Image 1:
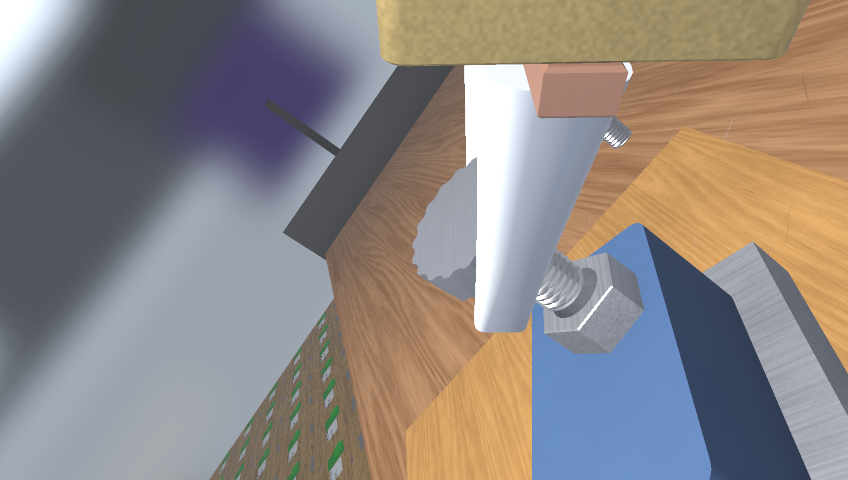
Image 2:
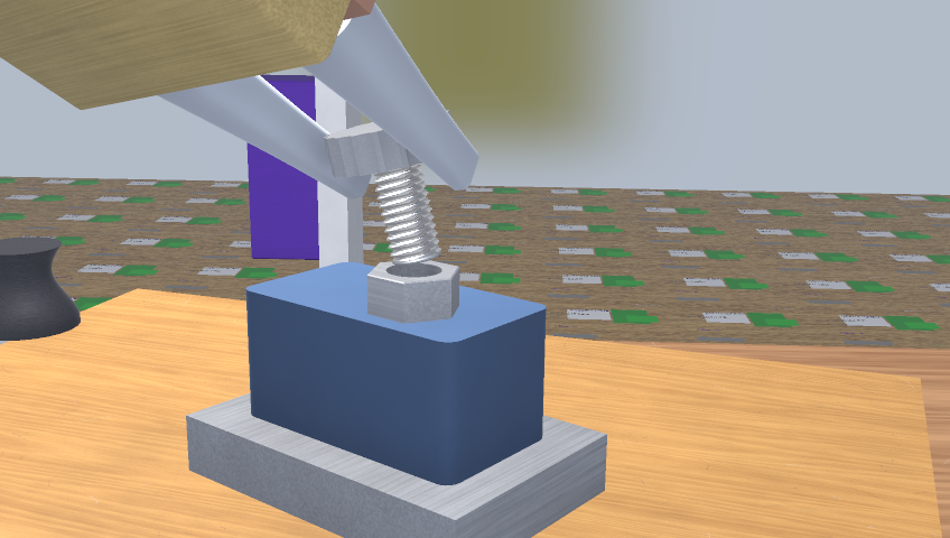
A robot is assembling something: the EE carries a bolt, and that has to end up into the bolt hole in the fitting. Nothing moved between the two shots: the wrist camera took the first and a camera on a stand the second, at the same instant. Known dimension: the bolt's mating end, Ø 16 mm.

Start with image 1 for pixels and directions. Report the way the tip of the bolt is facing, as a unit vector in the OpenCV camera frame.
[0.74, 0.49, 0.46]
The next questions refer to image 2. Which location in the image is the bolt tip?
(417, 258)
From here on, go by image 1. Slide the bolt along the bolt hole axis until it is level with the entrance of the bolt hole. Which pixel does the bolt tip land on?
(571, 294)
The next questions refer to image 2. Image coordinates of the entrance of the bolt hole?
(414, 270)
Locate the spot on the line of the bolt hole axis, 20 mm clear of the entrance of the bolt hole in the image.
(413, 206)
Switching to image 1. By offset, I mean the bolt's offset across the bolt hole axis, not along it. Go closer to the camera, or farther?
Closer.
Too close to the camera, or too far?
Too far.
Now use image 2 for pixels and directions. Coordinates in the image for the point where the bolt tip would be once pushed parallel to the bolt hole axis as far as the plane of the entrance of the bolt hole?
(417, 269)
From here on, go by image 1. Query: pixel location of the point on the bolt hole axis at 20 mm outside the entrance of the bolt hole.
(523, 255)
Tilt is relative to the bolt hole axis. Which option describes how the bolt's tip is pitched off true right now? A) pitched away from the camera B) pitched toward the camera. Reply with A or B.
A
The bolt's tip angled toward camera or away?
away
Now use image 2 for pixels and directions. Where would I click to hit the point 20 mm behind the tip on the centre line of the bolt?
(402, 195)
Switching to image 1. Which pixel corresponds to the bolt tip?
(562, 288)
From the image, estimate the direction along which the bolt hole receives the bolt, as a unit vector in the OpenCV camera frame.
[0.80, 0.55, 0.26]
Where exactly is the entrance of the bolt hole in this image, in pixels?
(574, 292)
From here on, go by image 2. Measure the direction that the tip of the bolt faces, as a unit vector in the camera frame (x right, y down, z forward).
[0.20, 0.95, 0.23]
